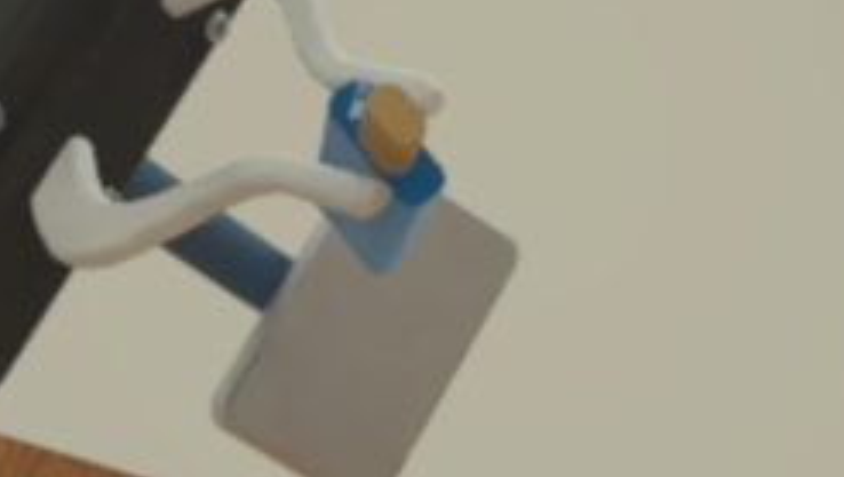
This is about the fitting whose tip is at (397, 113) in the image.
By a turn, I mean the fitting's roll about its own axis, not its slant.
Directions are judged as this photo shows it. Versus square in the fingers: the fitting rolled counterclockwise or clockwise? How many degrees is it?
clockwise, 22°
